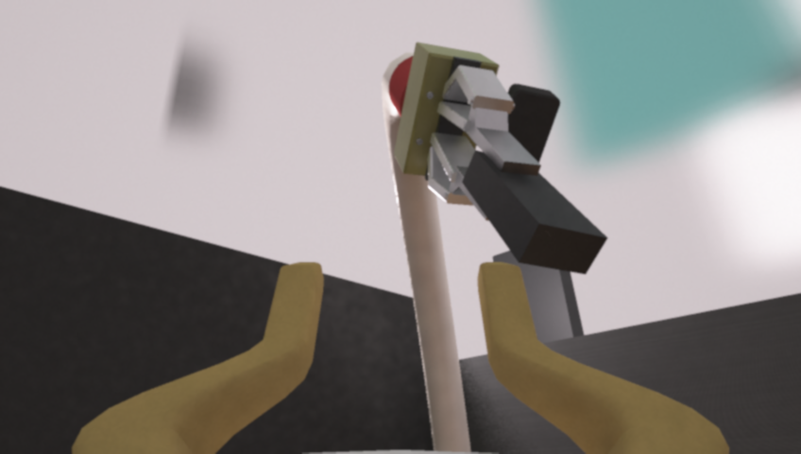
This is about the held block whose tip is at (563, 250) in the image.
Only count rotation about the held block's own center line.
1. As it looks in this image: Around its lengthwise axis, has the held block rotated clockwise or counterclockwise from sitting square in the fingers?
Clockwise
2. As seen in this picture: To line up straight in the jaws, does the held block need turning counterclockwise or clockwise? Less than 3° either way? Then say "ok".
Counterclockwise
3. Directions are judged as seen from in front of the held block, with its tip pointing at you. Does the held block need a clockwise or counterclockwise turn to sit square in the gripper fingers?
Counterclockwise
